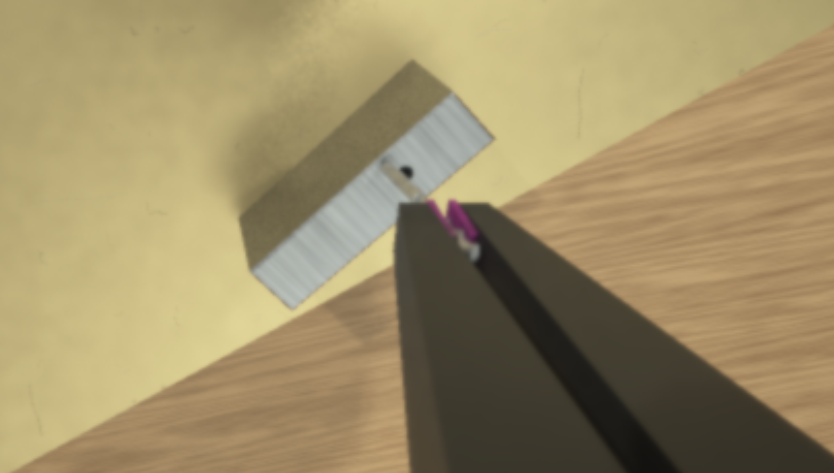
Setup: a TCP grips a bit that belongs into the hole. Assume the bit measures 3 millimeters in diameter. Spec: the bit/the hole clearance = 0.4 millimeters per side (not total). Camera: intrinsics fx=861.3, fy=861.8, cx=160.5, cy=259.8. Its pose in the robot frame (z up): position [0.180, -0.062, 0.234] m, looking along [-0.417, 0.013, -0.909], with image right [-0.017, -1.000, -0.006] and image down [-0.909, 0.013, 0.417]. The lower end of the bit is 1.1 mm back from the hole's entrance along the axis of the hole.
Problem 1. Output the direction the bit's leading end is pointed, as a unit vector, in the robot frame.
[-0.06, 0.02, -1.00]

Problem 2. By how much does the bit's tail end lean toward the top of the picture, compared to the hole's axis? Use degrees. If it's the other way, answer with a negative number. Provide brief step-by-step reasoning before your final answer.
Leading end at (387, 167)
50 mm back along its center line: (458, 238)
If it were straight, that would be at (450, 254)
The difference has a component of 16.5 px toward the top of the picture
At about 5.05 px/mm, that's 16.5 / 5.05 = 3.3 mm
Its tail end leans asin(3.3 / 50) = 4° that way, so its leading end points toward the bottom of the picture
Answer: 4

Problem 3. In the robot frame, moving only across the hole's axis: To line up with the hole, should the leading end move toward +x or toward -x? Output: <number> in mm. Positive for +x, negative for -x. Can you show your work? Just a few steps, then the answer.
Move to the right ≈ 4.8 mm, along [-0.02, -1.00, 0.00]
Move toward the bottom of the picture ≈ 1.9 mm, along [-1.00, 0.02, 0.00]
x: 4.8 × -0.02 + 1.9 × -1.0 = -2.0 mm
Answer: -2.0

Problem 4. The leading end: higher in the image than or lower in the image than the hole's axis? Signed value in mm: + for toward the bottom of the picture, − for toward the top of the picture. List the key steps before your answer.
Leading end at (387, 167), hole at (405, 174)
Gap along the axis ≈ 1.1 mm
Pushed straight in, it lands at (386, 166)
Its miss has a component of 7.7 px toward the top of the picture
Scale that way ≈ 4.02 px/mm
Offset = 7.7 / 4.02 = 1.9 mm
Answer: -1.9

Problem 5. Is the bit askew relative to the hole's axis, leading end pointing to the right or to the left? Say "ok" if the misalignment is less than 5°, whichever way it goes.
ok

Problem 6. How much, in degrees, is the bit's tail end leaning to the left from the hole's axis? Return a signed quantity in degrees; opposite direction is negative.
-1

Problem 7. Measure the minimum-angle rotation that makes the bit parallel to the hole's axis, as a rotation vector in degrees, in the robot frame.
[-1, -4, 0]

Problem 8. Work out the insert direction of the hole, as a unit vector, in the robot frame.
[0.00, 0.00, -1.00]

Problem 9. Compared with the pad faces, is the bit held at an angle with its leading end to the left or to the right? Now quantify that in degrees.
3° left
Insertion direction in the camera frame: [0.01, -0.42, 0.91]
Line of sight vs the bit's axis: 21°
